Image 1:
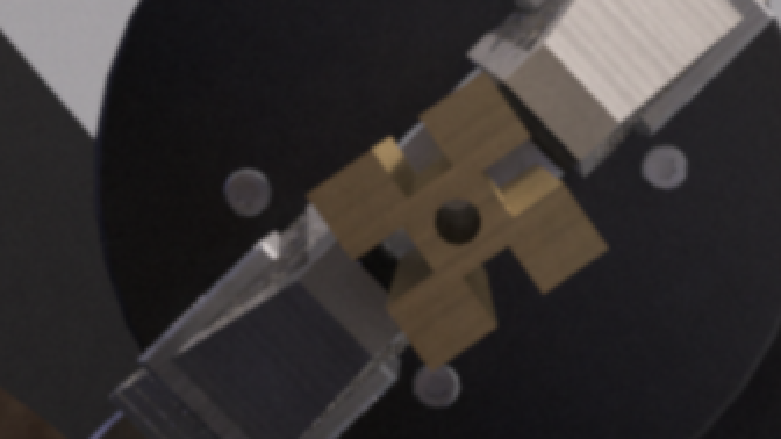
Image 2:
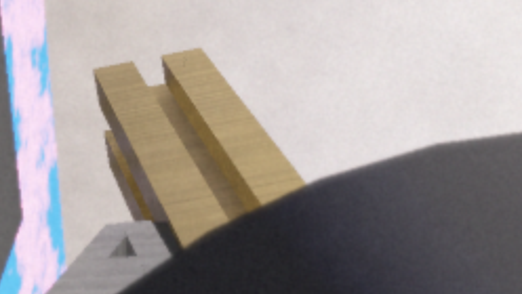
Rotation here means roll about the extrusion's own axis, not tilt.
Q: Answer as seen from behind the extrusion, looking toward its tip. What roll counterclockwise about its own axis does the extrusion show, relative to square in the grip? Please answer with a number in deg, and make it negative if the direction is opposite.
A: 8.8
